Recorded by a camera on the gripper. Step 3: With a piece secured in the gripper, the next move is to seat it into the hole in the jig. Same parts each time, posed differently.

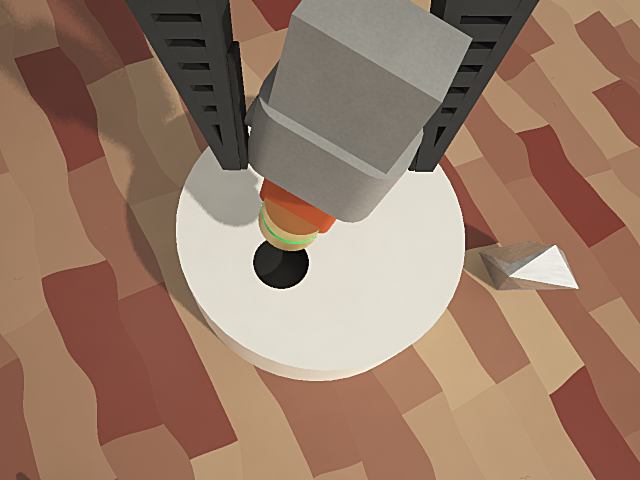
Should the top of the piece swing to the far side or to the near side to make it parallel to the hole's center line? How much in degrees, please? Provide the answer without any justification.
near side, 1°
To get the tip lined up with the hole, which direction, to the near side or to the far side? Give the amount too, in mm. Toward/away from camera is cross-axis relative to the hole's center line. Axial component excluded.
near side, 5 mm
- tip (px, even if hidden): (288, 222)
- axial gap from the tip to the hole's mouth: 23 mm

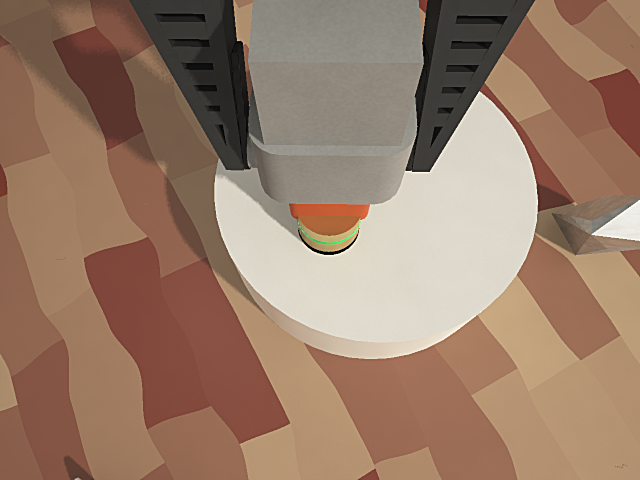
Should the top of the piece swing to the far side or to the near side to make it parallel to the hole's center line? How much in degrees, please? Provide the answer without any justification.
0°
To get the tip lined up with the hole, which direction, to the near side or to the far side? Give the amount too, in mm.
0 mm
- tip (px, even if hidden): (328, 223)
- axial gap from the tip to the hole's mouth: 2 mm

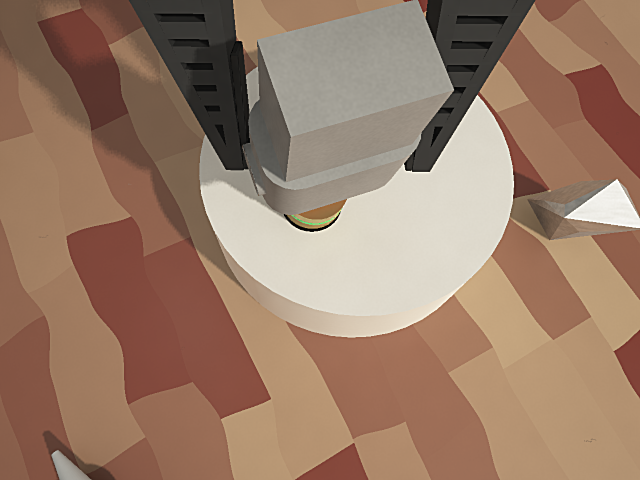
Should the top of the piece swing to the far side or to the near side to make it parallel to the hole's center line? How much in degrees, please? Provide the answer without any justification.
far side, 12°
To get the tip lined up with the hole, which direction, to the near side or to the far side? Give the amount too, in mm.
0 mm
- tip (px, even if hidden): (311, 199)
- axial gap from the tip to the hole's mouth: 4 mm

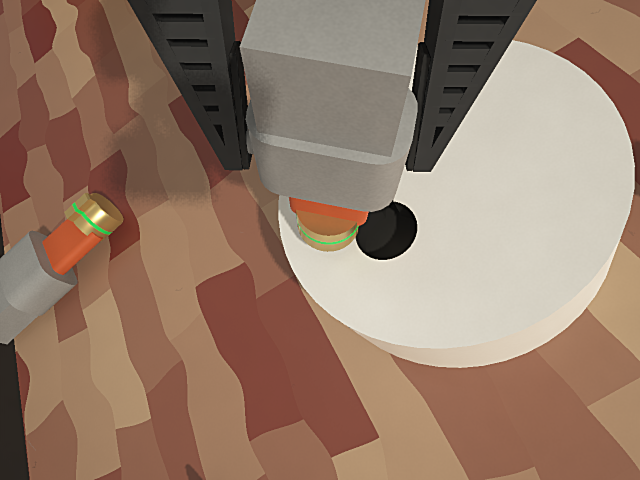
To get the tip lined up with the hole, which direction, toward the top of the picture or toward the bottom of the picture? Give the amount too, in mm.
down, 4 mm
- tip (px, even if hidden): (328, 223)
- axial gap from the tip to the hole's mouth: 4 mm

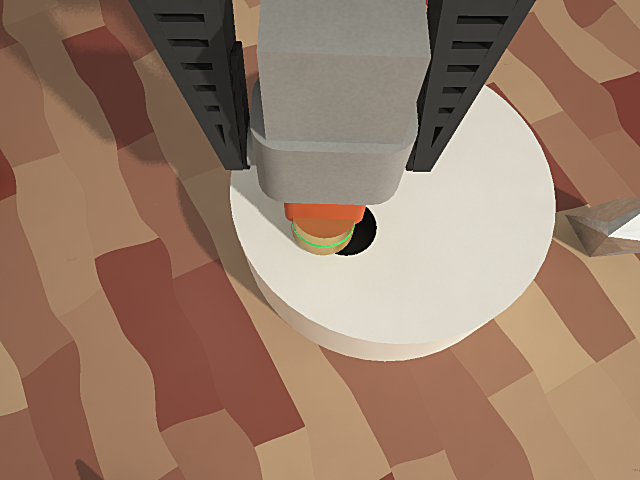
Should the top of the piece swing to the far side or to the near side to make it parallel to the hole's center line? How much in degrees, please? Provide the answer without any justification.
near side, 2°
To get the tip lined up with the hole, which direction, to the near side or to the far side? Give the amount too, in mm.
far side, 1 mm
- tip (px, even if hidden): (322, 227)
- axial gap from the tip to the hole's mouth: 1 mm

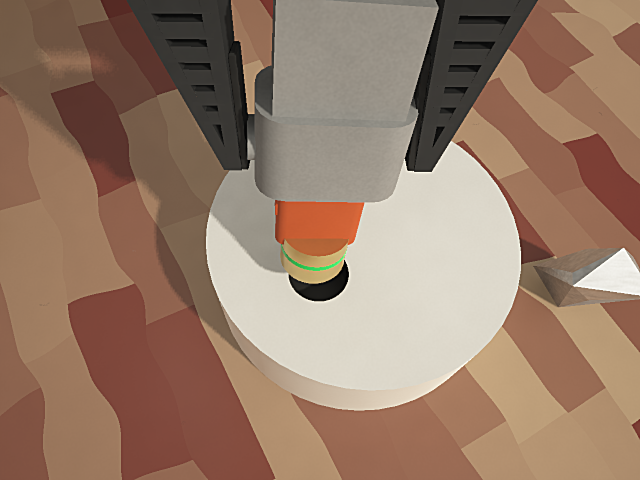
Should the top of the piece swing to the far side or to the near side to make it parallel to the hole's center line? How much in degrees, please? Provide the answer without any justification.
near side, 10°
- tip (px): (311, 258)
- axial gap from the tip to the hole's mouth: 11 mm
